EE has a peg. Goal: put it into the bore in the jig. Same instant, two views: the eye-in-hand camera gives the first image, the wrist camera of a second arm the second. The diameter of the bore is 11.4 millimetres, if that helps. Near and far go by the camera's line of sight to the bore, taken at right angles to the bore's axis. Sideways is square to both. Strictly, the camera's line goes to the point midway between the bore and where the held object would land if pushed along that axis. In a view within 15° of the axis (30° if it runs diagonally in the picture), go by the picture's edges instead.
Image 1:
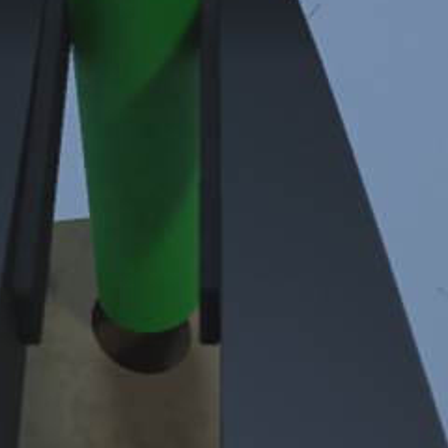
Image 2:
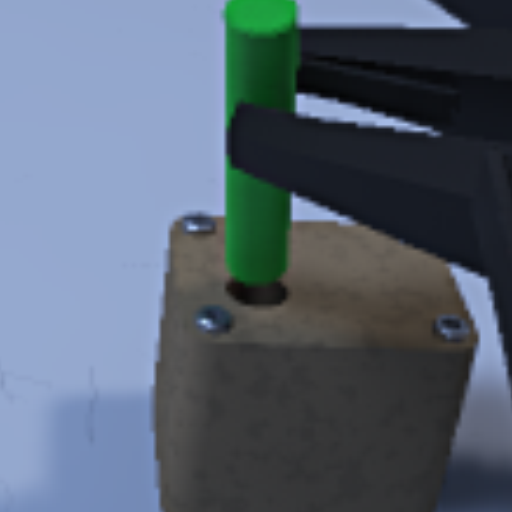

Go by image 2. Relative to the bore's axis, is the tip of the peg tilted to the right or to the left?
Right
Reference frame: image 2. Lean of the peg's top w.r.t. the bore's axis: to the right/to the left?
Left
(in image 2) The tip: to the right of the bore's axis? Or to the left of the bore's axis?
Left
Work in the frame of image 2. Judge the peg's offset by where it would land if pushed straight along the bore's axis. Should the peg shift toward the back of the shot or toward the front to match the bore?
Toward the back
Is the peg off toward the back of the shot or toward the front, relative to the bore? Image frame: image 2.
Toward the front
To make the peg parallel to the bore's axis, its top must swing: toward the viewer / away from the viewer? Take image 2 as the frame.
Away
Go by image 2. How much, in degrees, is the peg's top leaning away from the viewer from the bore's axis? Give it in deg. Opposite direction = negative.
-20
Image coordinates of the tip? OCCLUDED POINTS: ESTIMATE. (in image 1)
x=150, y=290
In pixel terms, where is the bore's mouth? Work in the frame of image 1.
x=141, y=326
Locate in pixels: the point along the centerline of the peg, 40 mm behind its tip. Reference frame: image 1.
x=135, y=18
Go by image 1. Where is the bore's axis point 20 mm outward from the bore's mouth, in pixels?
x=205, y=223
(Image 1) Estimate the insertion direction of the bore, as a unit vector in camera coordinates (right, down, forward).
[-0.35, 0.64, 0.68]
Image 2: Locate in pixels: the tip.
x=257, y=263
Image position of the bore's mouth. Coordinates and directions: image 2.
x=257, y=290
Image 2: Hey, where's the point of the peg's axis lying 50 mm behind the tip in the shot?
x=261, y=50
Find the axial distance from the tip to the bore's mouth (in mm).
6 mm
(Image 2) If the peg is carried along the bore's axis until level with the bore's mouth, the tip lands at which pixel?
x=252, y=292
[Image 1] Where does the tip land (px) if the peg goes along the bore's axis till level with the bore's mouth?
x=132, y=320
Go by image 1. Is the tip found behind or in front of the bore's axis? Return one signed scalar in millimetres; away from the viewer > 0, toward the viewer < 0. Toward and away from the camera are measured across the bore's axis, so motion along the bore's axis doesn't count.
0
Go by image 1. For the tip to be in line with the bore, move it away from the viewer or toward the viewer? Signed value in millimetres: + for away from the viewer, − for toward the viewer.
0
